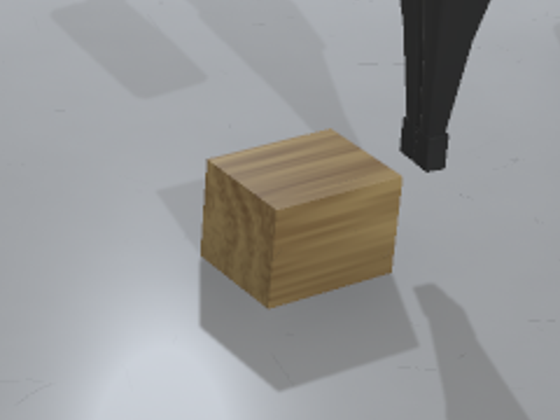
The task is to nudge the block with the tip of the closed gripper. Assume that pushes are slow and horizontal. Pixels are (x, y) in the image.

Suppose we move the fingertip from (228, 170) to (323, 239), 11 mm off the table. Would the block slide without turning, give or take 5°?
No.
